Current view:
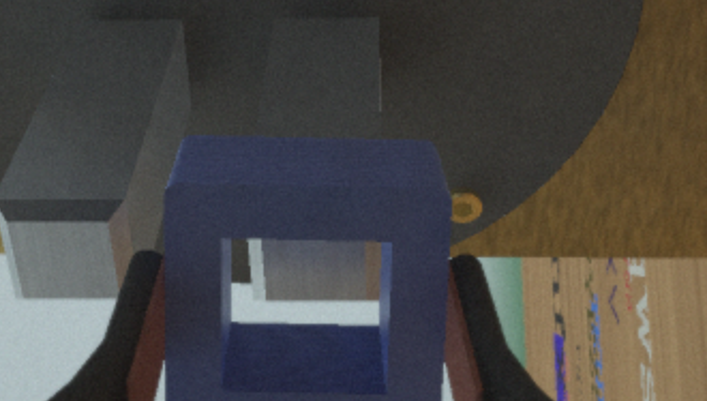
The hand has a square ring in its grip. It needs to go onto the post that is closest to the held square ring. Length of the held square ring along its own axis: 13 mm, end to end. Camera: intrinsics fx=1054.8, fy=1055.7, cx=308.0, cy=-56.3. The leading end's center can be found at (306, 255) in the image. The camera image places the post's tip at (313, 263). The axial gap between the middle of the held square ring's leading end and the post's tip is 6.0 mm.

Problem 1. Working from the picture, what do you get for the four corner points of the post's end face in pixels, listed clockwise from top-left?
(259, 223), (364, 223), (366, 301), (266, 300)
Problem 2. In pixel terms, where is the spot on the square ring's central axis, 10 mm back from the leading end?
(305, 300)
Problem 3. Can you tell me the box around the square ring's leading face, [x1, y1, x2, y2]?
[180, 133, 437, 371]
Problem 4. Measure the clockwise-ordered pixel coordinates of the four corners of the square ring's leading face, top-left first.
(180, 133), (437, 139), (426, 371), (181, 366)
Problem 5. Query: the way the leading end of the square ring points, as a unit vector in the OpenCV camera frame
[0.00, -0.20, 0.98]
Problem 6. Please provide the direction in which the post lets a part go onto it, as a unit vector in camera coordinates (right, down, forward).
[0.06, -0.45, 0.89]
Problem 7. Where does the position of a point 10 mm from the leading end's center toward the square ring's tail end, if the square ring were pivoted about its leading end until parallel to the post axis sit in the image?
(301, 320)
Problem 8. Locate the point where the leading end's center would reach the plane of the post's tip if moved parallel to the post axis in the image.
(309, 220)
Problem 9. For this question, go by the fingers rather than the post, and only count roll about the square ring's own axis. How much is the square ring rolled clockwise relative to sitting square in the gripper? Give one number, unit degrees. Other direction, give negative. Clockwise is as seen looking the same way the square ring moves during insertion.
0.5
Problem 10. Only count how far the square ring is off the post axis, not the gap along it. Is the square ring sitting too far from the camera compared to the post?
No
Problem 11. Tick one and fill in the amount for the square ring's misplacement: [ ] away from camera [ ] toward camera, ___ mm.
Toward camera, 6.8 mm
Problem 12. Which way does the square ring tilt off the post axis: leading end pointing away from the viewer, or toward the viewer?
away
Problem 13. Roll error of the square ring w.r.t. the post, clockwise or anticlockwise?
clockwise
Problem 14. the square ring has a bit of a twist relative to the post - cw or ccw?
cw
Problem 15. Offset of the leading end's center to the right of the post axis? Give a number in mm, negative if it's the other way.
-1.0
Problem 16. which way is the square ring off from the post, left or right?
left
